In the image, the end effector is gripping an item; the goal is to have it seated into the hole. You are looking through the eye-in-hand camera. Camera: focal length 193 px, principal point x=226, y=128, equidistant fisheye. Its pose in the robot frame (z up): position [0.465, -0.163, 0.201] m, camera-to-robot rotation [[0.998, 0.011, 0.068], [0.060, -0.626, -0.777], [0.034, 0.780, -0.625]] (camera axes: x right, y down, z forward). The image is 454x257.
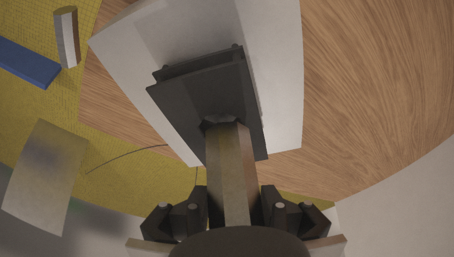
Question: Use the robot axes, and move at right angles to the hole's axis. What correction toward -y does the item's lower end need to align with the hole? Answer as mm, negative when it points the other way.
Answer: +2.7
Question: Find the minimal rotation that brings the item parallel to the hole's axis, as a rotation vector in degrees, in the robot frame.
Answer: [-2, -3, 0]
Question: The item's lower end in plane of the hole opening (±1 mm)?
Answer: No
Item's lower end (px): x=227, y=135
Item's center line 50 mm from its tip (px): x=234, y=202
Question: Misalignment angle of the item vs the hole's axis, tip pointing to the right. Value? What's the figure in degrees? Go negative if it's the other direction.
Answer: -3
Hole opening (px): x=220, y=129
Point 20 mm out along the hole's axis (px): x=221, y=151
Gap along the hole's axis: 7.7 mm
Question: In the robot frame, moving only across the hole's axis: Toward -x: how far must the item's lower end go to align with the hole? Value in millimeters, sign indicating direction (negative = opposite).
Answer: +4.3
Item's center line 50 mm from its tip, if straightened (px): x=230, y=202
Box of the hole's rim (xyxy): [199, 114, 242, 141]
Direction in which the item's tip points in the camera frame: [-0.08, -0.80, 0.59]
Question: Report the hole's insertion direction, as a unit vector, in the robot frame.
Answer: [0.00, 0.00, -1.00]
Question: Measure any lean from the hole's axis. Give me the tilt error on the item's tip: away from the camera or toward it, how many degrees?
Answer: Toward the camera, 2°
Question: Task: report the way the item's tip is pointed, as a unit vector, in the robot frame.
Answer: [-0.05, 0.03, -1.00]
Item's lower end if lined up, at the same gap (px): x=221, y=137
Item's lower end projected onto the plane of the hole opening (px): x=226, y=126
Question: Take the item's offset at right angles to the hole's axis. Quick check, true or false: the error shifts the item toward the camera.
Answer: True
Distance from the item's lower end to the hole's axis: 5.1 mm
